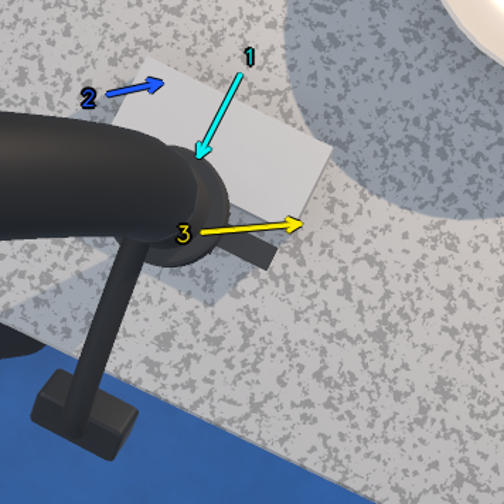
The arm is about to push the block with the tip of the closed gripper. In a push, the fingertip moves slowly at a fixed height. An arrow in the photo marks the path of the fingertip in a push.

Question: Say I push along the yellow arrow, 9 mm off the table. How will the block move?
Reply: It slides, and turns counterclockwise by about 10° (seen from above).
